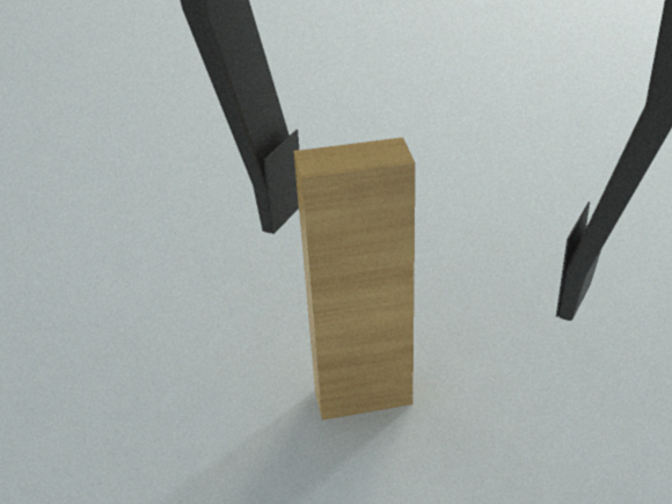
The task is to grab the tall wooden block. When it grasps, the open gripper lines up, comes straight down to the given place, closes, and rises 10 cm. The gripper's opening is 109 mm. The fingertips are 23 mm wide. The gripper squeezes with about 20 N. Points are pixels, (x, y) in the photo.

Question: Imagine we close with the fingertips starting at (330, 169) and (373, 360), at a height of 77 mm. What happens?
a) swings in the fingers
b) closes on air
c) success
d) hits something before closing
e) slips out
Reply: c
